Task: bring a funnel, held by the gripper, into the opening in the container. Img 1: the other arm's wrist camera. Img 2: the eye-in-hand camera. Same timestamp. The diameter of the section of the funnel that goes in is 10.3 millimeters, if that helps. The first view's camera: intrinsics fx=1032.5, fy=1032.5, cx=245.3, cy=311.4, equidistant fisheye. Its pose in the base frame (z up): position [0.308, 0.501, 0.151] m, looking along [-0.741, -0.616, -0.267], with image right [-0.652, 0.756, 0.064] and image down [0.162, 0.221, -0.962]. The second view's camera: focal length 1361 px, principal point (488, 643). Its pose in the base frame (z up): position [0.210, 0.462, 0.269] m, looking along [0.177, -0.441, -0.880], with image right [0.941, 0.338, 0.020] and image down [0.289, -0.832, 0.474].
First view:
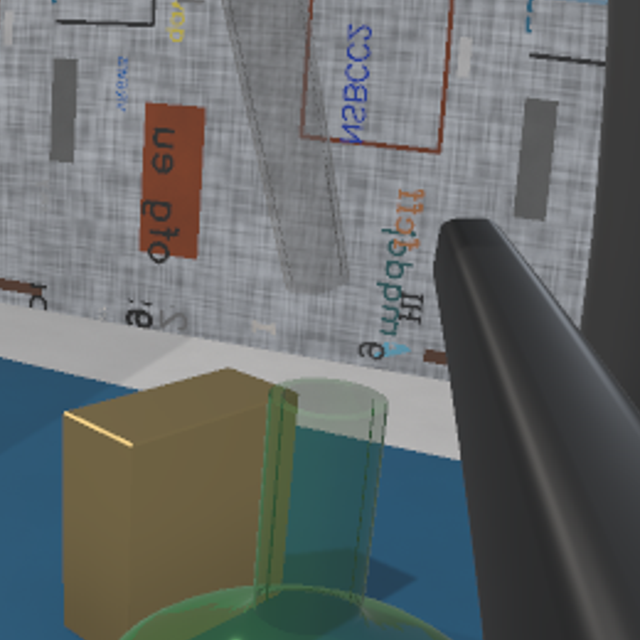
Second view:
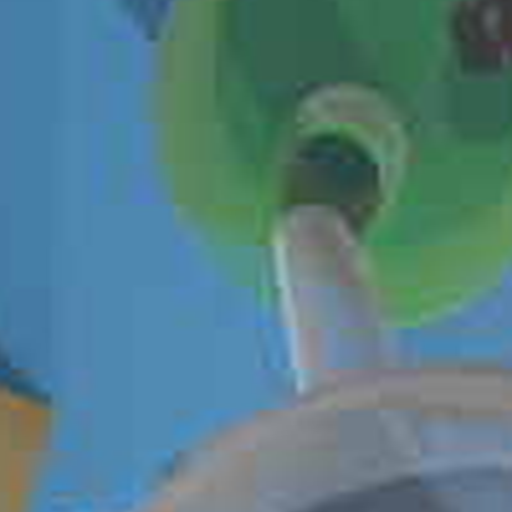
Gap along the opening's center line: 14.7 mm
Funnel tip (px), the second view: (311, 241)
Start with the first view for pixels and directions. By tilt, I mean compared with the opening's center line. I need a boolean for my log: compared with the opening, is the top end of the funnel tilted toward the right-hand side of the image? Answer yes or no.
no
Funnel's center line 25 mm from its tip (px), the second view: (342, 351)
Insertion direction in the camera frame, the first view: [-0.06, 0.96, 0.27]
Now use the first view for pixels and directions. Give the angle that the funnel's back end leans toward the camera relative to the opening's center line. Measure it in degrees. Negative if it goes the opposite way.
8
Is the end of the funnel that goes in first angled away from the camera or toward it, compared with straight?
away
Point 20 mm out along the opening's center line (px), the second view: (313, 222)
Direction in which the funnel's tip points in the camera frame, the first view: [0.19, 0.91, 0.36]
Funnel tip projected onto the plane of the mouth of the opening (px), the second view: (323, 214)
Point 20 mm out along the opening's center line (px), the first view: (342, 245)
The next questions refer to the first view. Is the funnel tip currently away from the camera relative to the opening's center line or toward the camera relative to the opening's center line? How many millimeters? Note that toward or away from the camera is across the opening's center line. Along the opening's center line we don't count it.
Away, 1.6 mm
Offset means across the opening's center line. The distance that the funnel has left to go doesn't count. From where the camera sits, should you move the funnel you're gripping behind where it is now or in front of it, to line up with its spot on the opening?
In front
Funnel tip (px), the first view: (317, 281)
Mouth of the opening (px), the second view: (329, 187)
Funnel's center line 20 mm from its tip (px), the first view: (289, 128)
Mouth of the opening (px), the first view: (328, 397)
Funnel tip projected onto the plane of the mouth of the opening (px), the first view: (308, 391)
